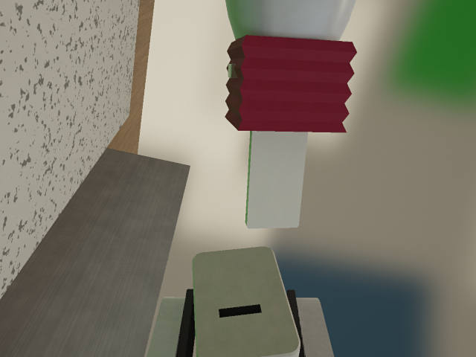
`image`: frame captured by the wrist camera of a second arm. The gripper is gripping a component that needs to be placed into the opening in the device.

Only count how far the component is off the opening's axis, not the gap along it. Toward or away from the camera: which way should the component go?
Away from the camera
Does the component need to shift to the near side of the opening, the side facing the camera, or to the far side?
far
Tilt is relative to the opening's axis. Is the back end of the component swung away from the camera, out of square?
Yes
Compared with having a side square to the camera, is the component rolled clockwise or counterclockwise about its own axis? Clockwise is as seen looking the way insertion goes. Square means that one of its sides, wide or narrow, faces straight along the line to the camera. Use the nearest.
counterclockwise
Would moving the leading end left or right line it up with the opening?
left
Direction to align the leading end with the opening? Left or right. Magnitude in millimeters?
4.3 mm left
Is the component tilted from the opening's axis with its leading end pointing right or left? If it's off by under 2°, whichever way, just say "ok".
ok
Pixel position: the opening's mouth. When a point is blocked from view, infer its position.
[240, 310]
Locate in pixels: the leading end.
[271, 226]
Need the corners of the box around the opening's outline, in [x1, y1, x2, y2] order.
[218, 304, 261, 317]
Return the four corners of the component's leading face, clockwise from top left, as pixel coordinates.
[244, 224], [295, 223], [298, 227], [246, 228]
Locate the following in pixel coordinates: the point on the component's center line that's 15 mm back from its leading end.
[280, 110]
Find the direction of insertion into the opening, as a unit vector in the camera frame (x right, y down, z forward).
[0.00, 0.82, 0.57]
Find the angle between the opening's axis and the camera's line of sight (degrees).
36
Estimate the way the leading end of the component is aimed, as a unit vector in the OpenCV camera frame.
[-0.04, 0.96, 0.28]
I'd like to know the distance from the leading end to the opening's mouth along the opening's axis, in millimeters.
23.1
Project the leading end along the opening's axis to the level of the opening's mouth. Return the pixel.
[264, 329]
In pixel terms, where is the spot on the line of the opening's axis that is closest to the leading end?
[240, 208]
